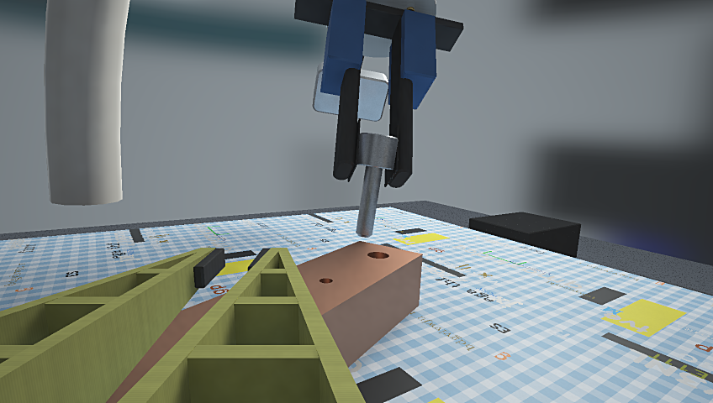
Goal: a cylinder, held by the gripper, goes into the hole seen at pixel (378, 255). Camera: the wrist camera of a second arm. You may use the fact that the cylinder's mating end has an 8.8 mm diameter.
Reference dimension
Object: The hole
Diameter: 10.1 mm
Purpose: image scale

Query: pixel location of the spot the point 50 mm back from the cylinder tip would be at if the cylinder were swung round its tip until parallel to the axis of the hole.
[368, 139]
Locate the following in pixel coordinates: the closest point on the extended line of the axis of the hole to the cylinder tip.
[378, 250]
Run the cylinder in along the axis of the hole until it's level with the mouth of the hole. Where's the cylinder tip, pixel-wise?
[363, 240]
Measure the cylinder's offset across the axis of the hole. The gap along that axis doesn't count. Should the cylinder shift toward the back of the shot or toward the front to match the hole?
Toward the front
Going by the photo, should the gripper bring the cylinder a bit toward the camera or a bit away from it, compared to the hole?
A bit toward the camera, 23.5 mm.
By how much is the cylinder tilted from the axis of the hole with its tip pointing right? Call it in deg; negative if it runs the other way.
-6
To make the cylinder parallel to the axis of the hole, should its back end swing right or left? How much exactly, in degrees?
left, 6°
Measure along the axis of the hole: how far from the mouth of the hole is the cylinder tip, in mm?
2.4 mm
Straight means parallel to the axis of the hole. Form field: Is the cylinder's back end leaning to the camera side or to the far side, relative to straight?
The back end leans 5° to the far side.
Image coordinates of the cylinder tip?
[363, 236]
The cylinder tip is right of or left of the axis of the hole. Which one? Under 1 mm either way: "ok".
left
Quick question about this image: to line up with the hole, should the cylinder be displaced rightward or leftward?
It should be displaced rightward.
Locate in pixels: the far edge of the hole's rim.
[378, 251]
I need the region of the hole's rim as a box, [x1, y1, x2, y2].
[367, 251, 389, 258]
